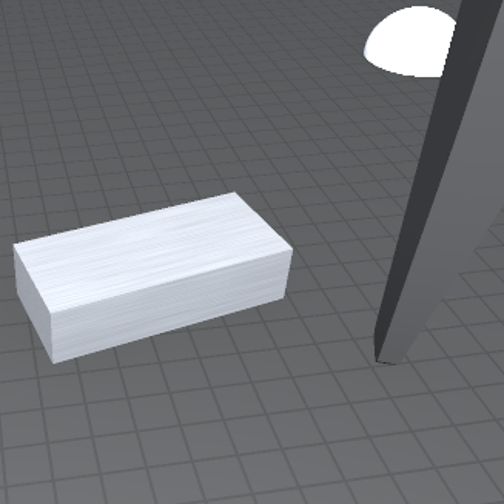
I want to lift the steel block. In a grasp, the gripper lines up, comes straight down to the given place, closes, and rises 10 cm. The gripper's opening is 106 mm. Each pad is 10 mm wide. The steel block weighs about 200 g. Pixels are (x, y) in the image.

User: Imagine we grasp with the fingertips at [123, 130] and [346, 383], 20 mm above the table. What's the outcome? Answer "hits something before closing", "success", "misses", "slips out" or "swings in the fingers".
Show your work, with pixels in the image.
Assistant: Way in: clear.
Between the pads: nothing. They close 5 mm short of it.
Answer: misses
